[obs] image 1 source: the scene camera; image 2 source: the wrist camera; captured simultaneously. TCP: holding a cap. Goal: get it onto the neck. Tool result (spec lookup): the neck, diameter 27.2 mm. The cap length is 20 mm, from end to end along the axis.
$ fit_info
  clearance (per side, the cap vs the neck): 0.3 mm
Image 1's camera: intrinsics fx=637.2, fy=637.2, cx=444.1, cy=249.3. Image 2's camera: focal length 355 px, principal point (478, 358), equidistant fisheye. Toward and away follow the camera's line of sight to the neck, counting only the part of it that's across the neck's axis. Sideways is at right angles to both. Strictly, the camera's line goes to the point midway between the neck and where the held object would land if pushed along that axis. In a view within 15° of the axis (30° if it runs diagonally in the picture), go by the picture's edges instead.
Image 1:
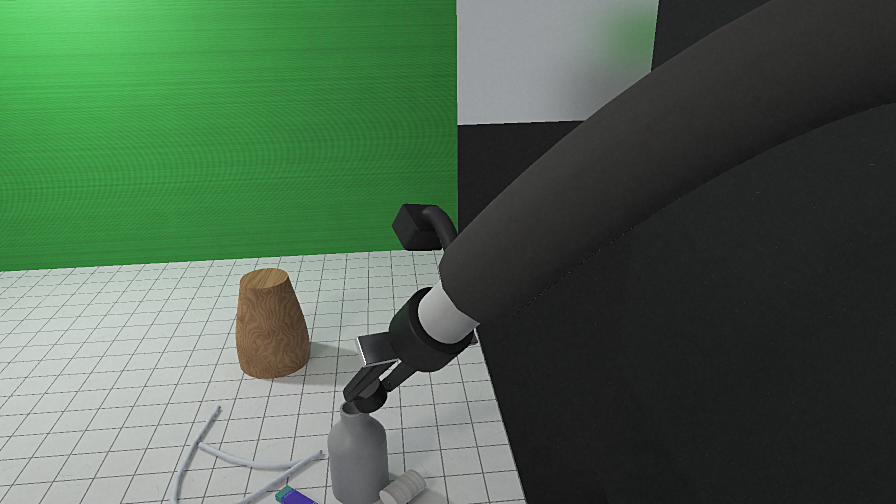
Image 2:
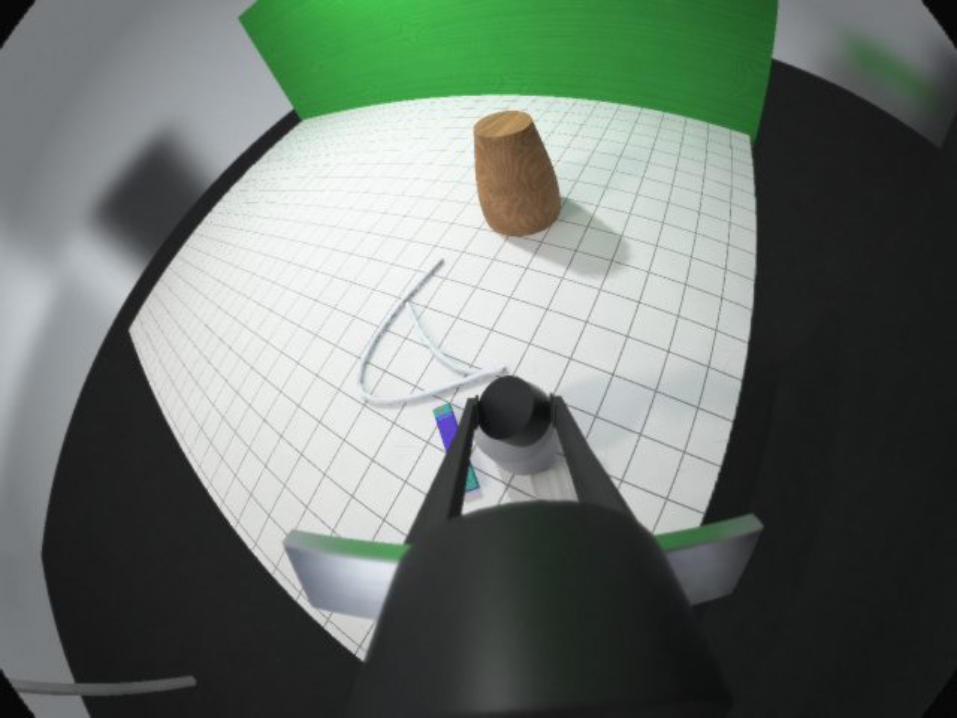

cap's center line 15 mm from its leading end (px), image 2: (508, 409)
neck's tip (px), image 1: (354, 407)
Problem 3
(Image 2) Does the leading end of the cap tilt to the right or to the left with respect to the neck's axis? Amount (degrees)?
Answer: right, 19°
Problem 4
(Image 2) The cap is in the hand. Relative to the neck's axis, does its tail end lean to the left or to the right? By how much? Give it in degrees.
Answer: left, 19°
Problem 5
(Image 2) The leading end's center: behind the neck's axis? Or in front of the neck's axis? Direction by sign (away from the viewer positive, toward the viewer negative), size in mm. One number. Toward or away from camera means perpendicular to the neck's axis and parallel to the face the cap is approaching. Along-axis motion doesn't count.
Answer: -17
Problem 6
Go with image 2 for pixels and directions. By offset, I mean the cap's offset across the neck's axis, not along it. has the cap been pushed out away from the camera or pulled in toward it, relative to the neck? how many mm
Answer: pulled in toward the camera, 17 mm
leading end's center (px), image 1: (372, 399)
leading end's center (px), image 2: (524, 417)
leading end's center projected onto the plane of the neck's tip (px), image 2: (526, 422)
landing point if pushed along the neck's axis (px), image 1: (372, 408)
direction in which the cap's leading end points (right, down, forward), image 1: [0.32, 0.77, 0.55]
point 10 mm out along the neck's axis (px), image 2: (499, 396)
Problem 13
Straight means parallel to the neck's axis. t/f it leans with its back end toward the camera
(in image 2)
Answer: false
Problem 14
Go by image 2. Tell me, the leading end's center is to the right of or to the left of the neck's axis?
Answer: right
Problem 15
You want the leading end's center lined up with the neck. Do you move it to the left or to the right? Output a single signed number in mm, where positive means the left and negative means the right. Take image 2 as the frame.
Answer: 7
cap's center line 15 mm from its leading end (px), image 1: (365, 389)
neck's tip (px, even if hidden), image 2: (502, 402)
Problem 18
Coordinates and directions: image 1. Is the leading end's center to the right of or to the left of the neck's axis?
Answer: right
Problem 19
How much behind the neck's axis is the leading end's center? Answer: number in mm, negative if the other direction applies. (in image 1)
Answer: -6
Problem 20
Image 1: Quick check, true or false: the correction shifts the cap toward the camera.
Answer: False
